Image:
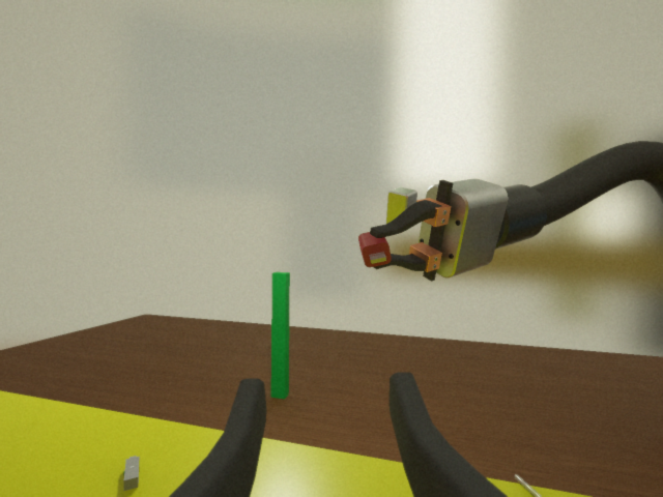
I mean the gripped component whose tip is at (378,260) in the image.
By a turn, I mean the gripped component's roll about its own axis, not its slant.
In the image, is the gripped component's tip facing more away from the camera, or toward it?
toward
